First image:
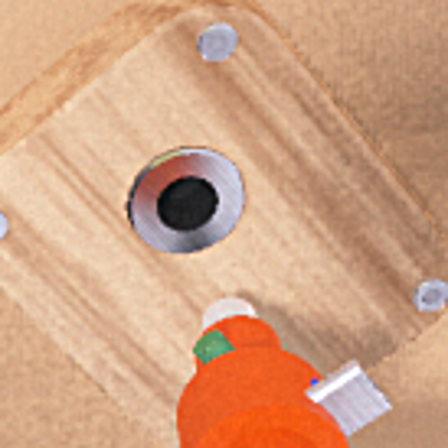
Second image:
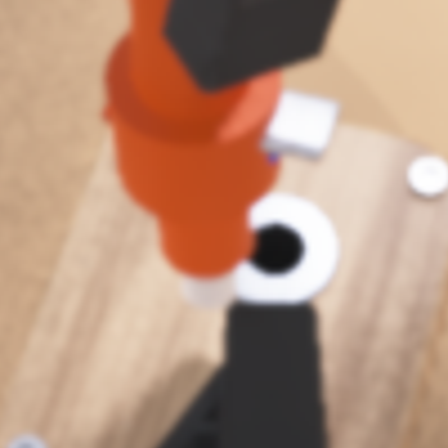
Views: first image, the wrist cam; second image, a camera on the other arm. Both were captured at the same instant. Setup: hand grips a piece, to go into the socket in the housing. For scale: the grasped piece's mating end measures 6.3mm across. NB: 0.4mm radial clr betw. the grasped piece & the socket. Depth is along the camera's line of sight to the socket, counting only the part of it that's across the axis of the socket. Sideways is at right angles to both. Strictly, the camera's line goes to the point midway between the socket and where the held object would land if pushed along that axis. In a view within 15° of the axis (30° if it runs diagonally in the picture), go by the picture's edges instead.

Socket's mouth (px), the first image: (187, 204)
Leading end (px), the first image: (228, 320)
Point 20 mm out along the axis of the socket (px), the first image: (219, 282)
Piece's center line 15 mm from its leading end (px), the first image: (243, 376)
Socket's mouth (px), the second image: (275, 249)
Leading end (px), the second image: (209, 285)
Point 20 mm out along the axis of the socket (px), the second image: (270, 166)
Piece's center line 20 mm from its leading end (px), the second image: (201, 179)
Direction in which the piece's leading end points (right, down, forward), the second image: [0.01, 0.54, 0.84]
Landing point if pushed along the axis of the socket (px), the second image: (215, 322)
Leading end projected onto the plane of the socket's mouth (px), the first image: (212, 280)
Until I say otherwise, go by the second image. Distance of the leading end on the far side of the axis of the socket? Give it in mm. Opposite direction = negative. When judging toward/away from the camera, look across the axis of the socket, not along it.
-9
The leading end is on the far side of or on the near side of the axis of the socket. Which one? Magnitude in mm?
9 mm to the near side
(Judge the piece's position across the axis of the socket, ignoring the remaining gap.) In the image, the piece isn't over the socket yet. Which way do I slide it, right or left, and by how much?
Right, 8 mm
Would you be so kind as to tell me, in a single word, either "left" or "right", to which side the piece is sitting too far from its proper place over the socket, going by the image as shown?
left
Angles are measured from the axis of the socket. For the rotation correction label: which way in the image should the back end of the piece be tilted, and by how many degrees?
Left, 2°
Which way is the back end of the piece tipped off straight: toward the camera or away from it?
The back end is tipped away from the camera.
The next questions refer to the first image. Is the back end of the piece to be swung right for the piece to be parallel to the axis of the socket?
Yes
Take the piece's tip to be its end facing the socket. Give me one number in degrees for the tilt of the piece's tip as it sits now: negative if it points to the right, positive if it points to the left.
-3°
